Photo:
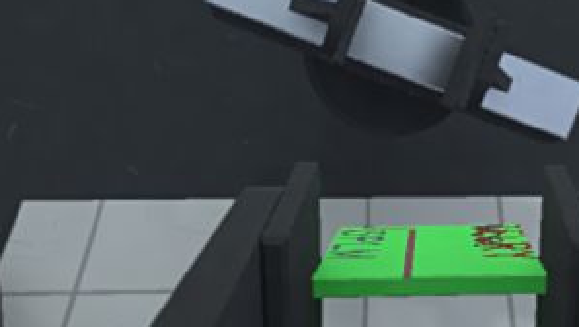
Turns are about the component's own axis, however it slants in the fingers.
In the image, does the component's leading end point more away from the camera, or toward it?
Away

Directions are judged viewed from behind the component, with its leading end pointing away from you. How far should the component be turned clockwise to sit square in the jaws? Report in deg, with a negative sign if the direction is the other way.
2
